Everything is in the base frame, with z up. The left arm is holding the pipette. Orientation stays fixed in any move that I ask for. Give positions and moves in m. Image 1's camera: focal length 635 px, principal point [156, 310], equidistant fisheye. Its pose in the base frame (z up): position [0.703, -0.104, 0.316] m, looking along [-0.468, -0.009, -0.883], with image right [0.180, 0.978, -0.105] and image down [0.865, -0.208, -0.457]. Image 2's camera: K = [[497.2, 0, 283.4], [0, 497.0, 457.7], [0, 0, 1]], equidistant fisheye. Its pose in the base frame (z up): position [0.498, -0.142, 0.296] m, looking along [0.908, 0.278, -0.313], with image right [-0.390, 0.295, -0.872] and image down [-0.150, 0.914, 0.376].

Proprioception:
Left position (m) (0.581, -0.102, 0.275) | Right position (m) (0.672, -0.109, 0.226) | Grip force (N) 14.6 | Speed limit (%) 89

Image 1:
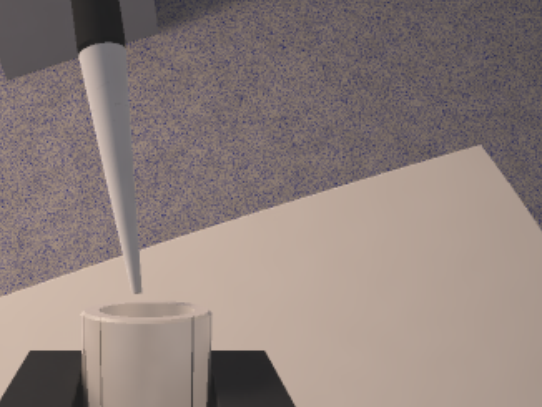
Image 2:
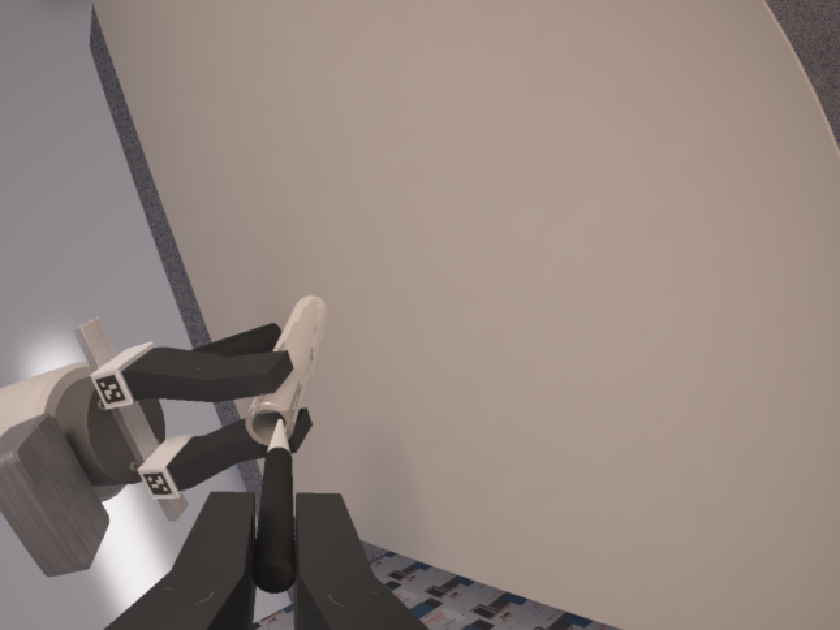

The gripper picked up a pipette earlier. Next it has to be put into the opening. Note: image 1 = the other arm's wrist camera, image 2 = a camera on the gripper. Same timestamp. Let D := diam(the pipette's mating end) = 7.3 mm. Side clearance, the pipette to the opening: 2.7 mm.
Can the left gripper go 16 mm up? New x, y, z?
(0.581, -0.102, 0.291)
